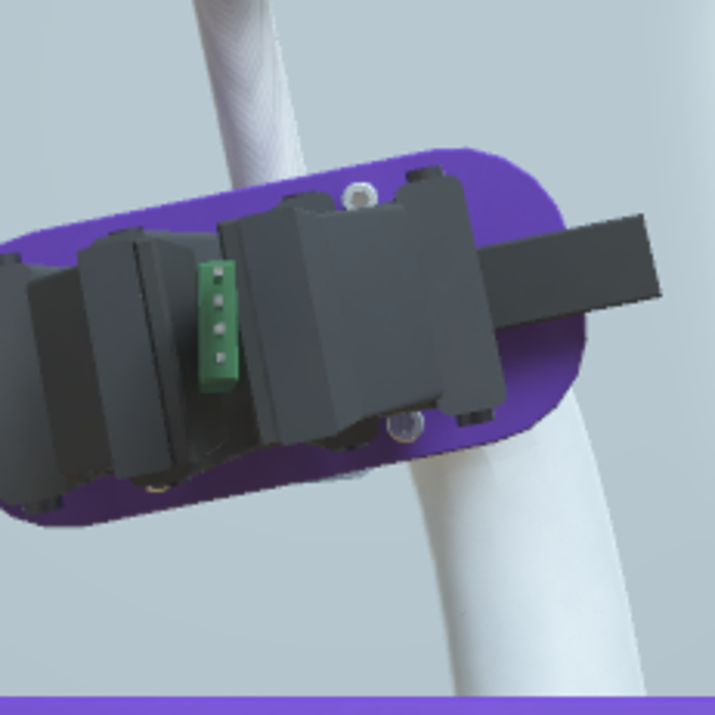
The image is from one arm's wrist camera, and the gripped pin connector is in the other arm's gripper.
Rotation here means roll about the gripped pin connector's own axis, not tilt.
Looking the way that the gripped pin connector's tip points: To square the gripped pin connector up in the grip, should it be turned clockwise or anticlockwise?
clockwise

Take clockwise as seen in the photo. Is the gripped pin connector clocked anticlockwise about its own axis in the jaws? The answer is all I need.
no

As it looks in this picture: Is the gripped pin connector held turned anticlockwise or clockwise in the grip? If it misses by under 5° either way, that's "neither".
clockwise
